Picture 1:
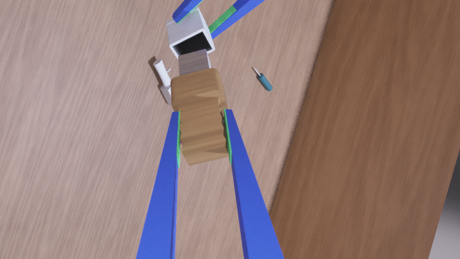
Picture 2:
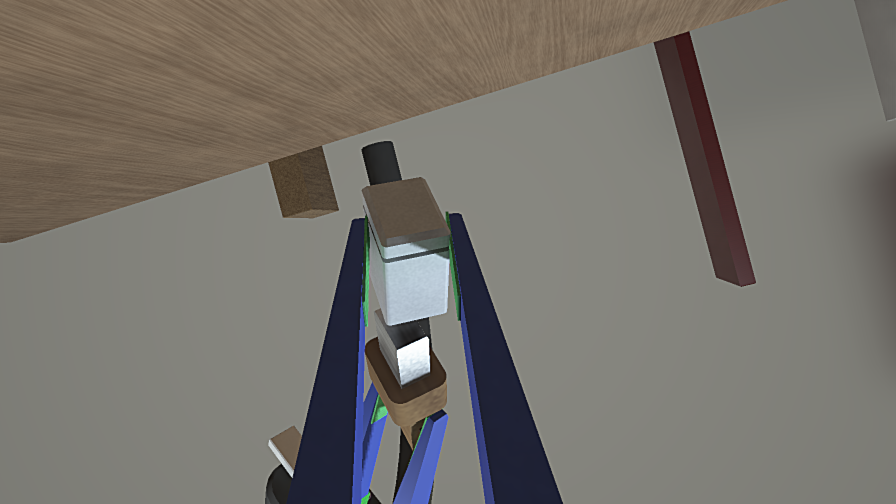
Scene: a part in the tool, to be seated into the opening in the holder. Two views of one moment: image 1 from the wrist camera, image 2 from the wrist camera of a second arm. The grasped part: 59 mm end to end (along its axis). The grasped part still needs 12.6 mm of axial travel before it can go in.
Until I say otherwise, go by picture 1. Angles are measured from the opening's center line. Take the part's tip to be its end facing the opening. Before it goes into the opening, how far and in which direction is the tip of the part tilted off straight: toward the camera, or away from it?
5° toward the camera
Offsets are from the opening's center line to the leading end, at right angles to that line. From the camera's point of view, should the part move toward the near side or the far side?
Toward the far side.
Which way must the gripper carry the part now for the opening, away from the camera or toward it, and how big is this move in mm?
Away from the camera, 2 mm.
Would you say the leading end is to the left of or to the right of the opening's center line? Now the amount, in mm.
0 mm
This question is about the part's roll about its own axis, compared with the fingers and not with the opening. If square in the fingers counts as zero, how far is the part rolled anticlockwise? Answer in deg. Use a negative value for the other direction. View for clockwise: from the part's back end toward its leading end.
13
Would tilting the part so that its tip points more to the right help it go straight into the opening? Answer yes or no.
no
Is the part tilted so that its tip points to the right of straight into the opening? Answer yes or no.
yes
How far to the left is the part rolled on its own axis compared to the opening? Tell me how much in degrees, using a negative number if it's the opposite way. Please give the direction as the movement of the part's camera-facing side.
-10
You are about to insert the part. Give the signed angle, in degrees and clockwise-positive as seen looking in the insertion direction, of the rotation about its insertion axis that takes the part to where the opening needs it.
-10°
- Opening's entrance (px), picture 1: [192, 47]
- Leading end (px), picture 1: [194, 58]
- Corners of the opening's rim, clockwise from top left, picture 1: [174, 46], [201, 33], [210, 48], [184, 61]
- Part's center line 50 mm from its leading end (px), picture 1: [204, 138]
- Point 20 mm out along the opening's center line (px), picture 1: [197, 69]
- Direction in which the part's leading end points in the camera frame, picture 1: [-0.14, -0.78, 0.61]
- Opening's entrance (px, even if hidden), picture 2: [406, 288]
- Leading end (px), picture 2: [400, 323]
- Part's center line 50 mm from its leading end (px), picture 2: [410, 411]
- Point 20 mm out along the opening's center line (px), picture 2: [407, 339]
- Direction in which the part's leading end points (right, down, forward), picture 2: [-0.02, -0.64, -0.77]
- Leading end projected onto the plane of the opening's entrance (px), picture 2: [399, 290]
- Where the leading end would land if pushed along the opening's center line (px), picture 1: [191, 45]
